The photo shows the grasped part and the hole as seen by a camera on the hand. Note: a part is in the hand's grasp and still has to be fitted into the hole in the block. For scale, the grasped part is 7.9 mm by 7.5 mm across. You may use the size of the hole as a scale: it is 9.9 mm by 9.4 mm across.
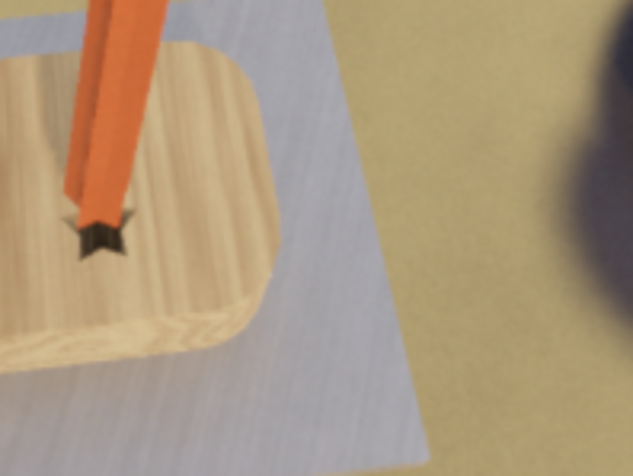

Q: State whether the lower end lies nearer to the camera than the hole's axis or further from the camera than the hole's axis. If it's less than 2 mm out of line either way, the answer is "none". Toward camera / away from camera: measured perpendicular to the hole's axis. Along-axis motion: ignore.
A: none

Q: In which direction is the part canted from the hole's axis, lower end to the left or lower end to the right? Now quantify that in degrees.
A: 7° left

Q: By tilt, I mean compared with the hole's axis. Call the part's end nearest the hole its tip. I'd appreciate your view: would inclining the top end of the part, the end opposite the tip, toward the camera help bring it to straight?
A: Yes

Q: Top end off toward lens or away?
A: away
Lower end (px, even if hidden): (95, 204)
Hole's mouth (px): (99, 226)
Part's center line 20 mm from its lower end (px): (111, 113)
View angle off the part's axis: 28°
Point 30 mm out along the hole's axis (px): (93, 134)
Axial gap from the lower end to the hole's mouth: 8 mm
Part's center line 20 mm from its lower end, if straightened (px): (90, 141)
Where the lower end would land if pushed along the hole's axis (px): (97, 224)
